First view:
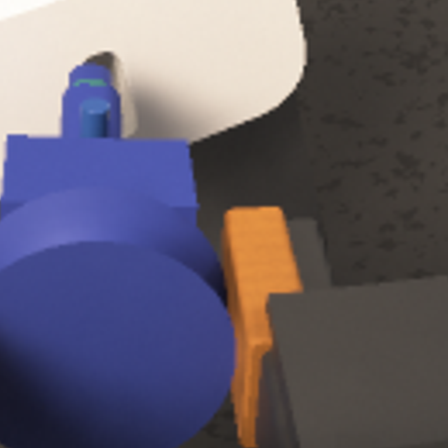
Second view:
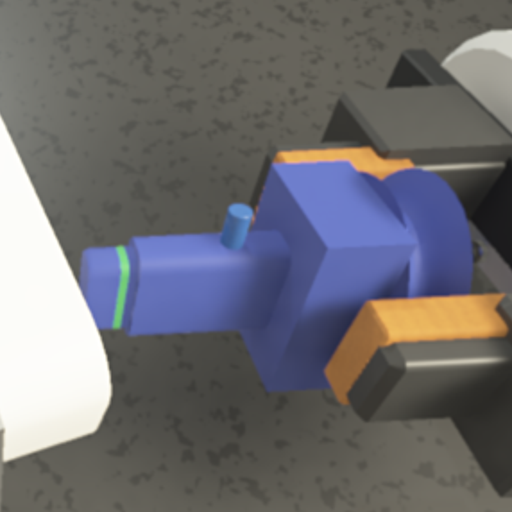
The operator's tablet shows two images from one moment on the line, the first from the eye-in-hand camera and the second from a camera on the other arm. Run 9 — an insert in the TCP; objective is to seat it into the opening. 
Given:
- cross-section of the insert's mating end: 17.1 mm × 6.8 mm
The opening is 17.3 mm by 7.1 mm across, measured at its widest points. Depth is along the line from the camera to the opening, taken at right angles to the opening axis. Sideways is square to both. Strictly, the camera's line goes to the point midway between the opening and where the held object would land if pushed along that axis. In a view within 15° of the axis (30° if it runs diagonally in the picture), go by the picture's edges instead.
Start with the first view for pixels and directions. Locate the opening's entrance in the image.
[109, 97]
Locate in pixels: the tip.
[88, 107]
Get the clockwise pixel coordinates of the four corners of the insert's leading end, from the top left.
[70, 63], [112, 65], [106, 148], [66, 147]
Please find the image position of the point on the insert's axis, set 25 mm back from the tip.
[90, 204]
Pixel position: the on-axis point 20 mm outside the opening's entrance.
[146, 158]
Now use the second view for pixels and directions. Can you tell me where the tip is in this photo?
[82, 290]
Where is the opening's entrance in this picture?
[42, 287]
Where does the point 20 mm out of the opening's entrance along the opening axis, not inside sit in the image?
[140, 258]
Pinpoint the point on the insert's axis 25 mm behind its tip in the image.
[220, 283]
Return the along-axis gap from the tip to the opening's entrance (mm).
6
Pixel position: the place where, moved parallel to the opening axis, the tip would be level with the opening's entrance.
[52, 299]
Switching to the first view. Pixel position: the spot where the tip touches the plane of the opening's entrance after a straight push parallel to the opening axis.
[79, 90]
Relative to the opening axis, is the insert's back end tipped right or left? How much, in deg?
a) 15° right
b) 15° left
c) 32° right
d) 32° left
b
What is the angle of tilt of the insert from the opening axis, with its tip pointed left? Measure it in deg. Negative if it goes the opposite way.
-15
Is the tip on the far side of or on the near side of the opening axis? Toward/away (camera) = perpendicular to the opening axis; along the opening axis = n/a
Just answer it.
Near side
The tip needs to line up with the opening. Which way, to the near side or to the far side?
Far side
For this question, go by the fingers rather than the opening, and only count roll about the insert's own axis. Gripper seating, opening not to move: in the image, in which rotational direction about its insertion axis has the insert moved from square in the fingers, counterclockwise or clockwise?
Clockwise
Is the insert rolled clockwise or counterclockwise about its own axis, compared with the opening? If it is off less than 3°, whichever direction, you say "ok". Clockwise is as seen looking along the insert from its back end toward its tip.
Clockwise
